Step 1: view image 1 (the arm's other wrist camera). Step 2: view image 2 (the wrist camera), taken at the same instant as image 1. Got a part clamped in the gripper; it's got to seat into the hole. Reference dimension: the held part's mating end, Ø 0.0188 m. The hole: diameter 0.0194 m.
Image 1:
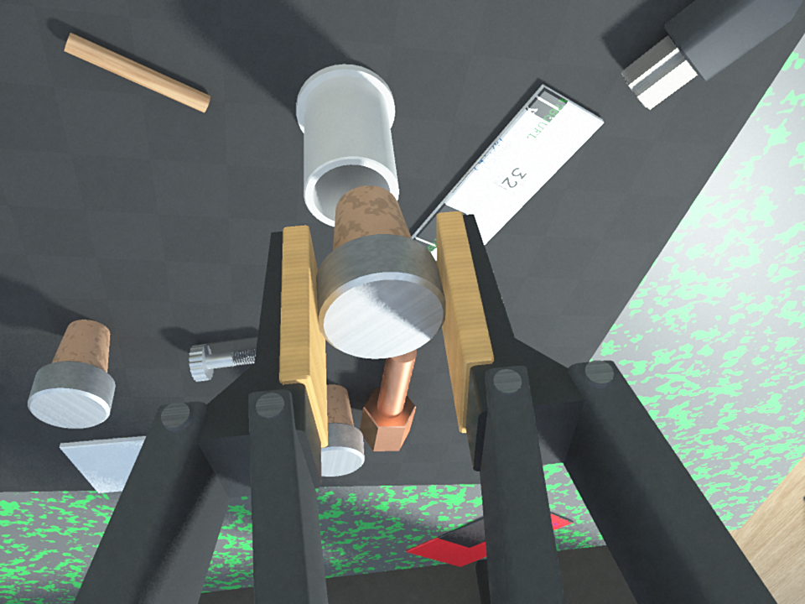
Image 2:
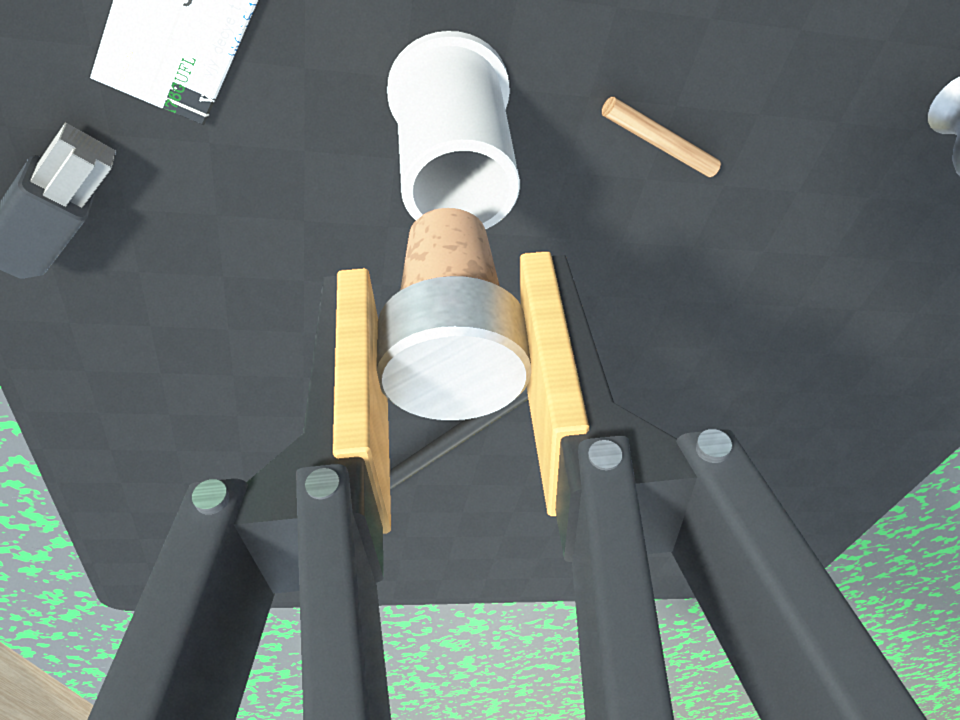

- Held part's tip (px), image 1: [367, 210]
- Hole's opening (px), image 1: [351, 195]
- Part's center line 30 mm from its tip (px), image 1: [381, 304]
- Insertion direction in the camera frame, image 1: [-0.09, -0.77, 0.63]
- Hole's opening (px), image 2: [461, 191]
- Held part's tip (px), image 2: [447, 236]
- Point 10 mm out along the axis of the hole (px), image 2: [465, 224]
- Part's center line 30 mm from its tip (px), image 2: [453, 359]
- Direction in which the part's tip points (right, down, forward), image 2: [-0.06, -0.80, 0.60]
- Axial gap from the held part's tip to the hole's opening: 10 mm
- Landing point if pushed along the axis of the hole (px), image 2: [444, 205]
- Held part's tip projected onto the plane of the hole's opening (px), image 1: [364, 184]
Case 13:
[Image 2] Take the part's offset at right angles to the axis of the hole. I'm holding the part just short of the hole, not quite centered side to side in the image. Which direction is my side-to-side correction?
Rightward.
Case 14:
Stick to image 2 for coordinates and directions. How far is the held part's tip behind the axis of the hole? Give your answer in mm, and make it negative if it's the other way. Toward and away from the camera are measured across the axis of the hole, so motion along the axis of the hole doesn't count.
3
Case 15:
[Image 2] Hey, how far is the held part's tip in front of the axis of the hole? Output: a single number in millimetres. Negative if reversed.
-3
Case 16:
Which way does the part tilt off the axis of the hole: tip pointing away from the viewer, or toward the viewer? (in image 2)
Toward
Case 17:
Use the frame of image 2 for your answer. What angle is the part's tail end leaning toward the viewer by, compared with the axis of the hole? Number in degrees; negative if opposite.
-2
